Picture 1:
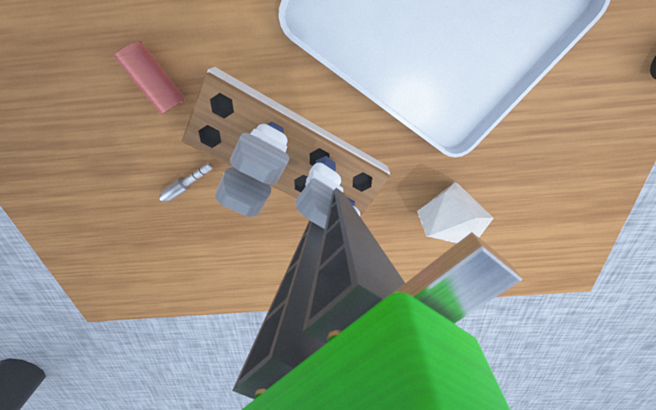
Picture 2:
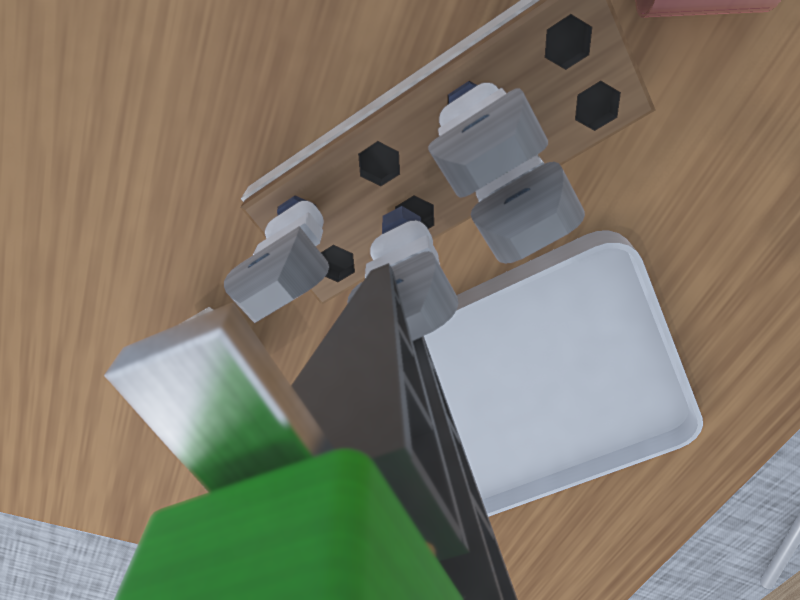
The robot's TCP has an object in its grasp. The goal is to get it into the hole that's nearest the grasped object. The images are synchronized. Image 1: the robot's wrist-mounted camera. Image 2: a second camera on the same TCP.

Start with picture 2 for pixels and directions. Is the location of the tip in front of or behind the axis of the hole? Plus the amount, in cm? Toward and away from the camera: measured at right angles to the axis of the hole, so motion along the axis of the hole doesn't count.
Behind, 0.16 cm
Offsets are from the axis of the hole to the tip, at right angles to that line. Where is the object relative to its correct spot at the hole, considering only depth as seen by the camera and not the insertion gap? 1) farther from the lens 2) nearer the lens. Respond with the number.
1
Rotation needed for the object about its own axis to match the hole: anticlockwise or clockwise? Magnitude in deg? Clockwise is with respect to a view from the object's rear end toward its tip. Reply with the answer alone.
Anticlockwise, 5°
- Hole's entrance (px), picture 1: (319, 158)
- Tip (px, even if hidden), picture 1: (325, 166)
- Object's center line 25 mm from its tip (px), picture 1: (324, 181)
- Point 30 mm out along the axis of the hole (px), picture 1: (318, 176)
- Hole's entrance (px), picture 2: (414, 216)
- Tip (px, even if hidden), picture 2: (401, 225)
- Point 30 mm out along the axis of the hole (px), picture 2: (417, 251)
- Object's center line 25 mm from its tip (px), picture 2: (401, 255)
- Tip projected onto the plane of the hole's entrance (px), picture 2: (401, 221)
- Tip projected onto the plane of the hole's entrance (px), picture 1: (325, 163)
